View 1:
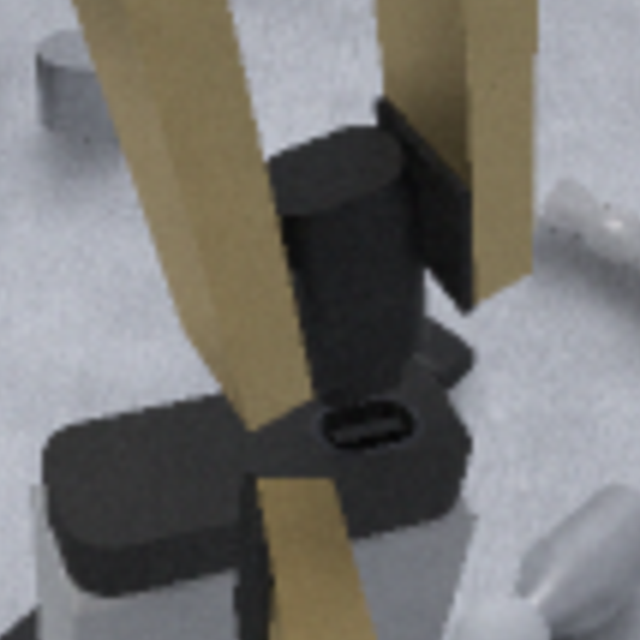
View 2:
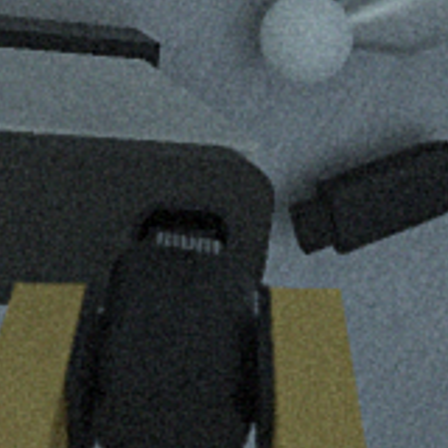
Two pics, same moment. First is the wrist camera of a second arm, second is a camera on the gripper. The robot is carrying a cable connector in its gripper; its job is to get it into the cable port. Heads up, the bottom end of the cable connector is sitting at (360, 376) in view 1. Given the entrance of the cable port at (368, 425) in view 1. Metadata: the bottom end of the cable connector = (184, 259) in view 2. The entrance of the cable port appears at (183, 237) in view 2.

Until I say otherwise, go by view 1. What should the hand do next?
Swing the cable connector's rear end 9° right and 16° to the far side, pivoting on its tip. Move the cable connector 2 mm right and 1 mm to the far side. Then push it straight in.

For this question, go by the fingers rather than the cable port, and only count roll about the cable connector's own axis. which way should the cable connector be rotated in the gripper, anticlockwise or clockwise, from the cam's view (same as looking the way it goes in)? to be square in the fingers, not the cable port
anticlockwise
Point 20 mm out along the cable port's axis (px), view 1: (389, 301)
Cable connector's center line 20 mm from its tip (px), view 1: (345, 277)
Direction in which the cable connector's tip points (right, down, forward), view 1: [0.22, 0.51, 0.83]
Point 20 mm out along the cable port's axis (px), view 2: (228, 288)
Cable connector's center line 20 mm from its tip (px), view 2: (177, 340)
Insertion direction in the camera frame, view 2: [-0.29, -0.28, 0.91]
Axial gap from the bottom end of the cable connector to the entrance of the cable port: 9 mm
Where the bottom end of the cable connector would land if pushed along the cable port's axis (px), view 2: (165, 238)
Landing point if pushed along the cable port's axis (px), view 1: (351, 429)
